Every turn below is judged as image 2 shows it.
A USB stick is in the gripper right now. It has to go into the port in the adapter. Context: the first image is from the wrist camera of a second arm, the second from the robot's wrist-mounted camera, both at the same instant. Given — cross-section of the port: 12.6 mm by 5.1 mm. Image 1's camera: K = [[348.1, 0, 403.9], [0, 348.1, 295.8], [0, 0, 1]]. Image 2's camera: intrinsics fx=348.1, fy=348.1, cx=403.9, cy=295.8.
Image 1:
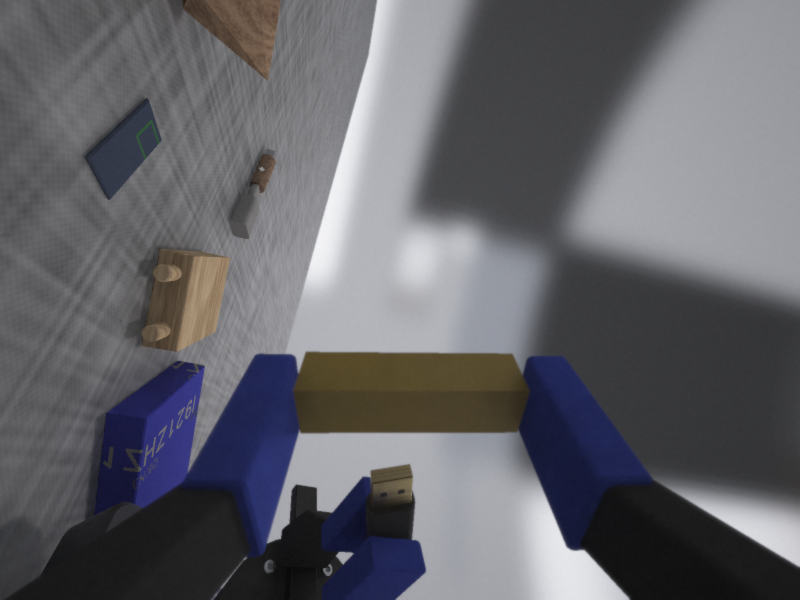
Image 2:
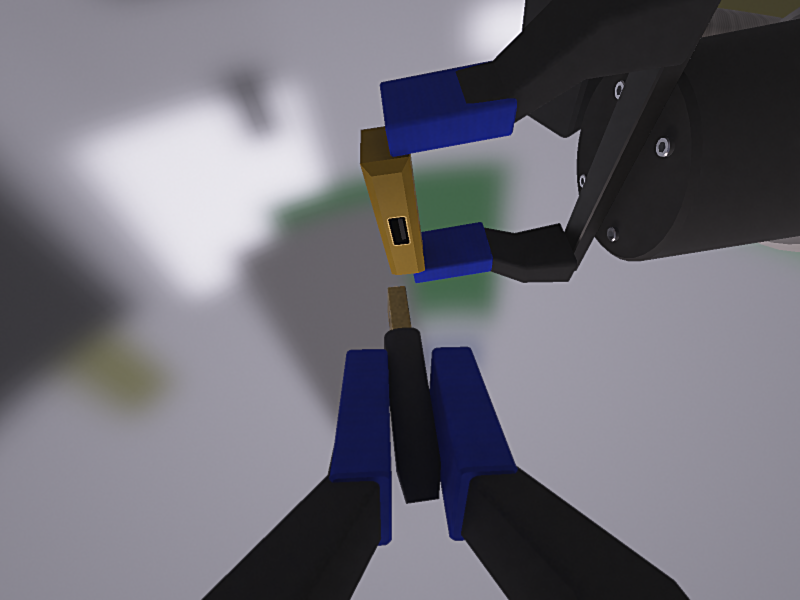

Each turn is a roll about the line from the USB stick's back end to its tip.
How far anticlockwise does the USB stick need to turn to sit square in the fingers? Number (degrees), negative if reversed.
0
